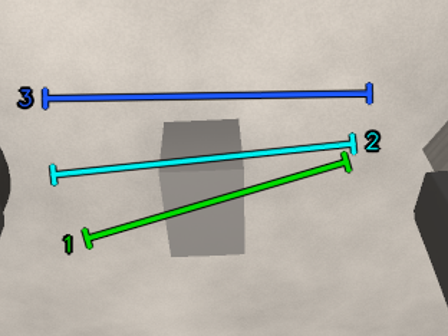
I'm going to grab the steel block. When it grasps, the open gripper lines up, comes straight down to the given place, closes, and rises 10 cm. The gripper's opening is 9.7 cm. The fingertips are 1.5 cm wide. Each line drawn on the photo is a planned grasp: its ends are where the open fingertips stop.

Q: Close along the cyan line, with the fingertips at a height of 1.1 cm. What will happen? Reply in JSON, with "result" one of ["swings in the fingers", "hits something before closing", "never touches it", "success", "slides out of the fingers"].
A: {"result": "success"}
